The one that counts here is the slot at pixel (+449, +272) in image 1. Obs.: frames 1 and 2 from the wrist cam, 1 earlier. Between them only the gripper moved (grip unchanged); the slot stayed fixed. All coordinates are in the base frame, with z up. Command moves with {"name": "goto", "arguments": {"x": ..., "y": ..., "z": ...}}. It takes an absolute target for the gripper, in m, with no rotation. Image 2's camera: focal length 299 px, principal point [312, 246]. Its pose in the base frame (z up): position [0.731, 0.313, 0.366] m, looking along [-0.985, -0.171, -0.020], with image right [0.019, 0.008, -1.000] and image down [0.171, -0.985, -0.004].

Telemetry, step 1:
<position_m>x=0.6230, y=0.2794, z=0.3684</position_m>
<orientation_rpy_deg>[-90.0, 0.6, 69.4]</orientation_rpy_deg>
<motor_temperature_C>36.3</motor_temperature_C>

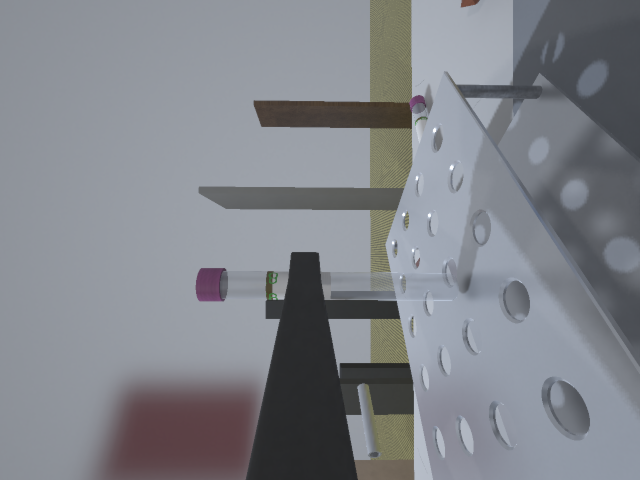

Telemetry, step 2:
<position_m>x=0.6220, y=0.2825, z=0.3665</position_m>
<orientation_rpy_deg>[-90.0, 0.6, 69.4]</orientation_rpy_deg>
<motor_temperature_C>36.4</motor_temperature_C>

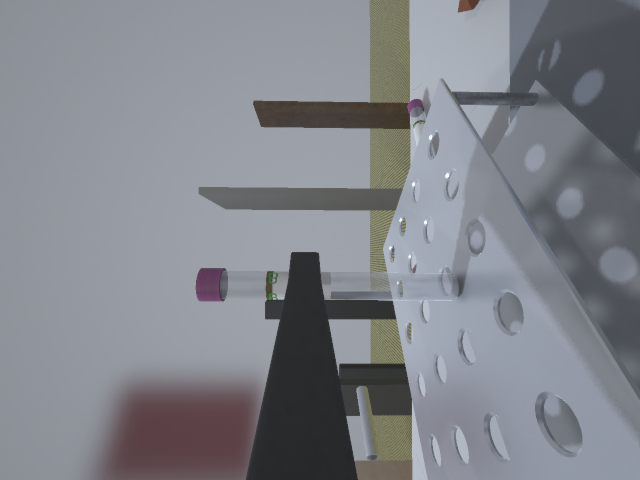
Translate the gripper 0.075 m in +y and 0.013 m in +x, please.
{"name": "goto", "arguments": {"x": 0.6350, "y": 0.3575, "z": 0.3665}}
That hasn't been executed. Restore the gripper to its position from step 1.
{"name": "goto", "arguments": {"x": 0.6230, "y": 0.2794, "z": 0.3684}}
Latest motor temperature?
36.4 C
